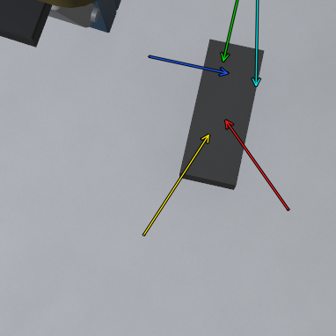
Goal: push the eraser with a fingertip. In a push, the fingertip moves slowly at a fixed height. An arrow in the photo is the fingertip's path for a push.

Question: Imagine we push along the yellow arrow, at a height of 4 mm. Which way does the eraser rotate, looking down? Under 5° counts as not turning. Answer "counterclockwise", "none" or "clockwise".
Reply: none
